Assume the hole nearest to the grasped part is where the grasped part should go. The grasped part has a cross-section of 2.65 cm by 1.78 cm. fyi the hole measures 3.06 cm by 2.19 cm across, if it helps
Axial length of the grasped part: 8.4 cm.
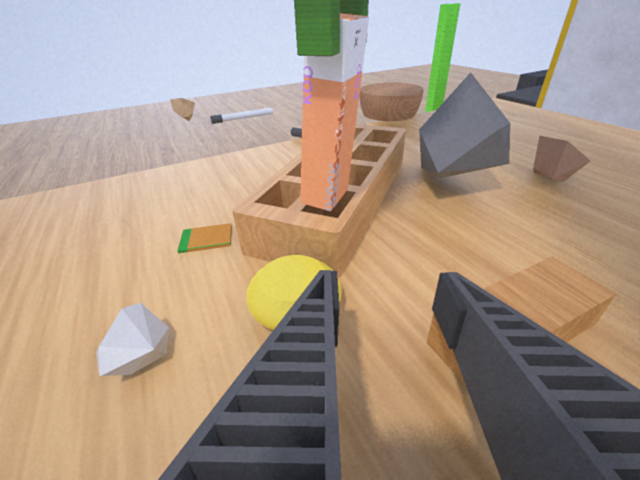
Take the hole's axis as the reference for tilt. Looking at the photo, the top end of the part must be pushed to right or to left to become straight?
left
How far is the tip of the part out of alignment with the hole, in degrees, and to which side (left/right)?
6 degrees, left
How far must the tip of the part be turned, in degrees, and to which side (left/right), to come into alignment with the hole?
6 degrees, right
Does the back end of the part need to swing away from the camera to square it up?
Yes
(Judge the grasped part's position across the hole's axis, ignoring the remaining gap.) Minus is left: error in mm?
-2 mm
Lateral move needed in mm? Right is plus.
2 mm
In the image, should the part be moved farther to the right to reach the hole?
Yes
